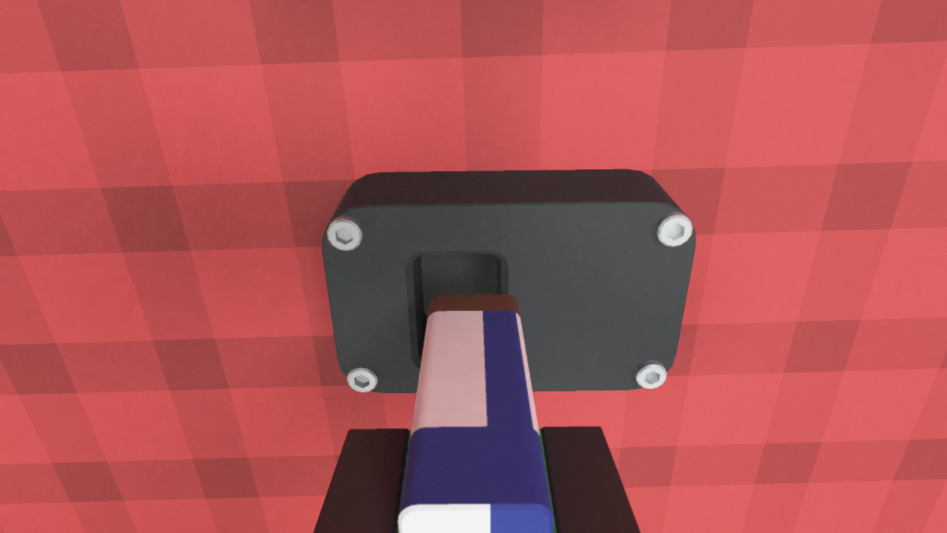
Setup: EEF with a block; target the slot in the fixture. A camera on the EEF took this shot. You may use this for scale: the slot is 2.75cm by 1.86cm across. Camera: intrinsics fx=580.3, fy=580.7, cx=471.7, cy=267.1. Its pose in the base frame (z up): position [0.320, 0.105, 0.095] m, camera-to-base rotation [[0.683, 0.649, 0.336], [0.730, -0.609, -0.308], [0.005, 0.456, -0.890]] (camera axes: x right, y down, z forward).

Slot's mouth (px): (458, 314)
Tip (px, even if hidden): (474, 350)
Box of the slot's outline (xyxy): [411, 256, 501, 366]
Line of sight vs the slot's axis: 31.8°
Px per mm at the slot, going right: 4.6
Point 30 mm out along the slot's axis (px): (455, 407)
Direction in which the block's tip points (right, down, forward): [0.00, -0.39, 0.92]
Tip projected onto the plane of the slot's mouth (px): (474, 335)

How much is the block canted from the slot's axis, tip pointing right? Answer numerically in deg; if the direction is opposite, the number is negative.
0.2

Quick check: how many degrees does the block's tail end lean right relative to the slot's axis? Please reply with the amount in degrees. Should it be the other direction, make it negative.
-0.2

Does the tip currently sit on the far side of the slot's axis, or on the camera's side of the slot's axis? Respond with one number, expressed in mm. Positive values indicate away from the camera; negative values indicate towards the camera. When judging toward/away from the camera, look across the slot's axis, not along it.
5.3

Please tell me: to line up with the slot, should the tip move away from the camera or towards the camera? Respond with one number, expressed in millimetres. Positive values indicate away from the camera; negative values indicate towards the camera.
-5.3

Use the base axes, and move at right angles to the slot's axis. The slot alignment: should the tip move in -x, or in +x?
-x

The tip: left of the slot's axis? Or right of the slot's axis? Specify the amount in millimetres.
3.5 mm right

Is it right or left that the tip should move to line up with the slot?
Left

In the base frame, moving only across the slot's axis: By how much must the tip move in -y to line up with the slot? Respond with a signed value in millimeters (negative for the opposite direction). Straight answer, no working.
-1.1

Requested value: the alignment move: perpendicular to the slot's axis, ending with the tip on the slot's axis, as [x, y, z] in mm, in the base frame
[-6.3, 1.1, 0.0]

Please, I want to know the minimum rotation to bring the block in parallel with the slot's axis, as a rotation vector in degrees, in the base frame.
[3, 3, 0]

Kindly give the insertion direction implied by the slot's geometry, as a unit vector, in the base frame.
[0.00, 0.00, -1.00]

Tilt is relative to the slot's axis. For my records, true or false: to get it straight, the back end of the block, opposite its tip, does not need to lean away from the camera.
False
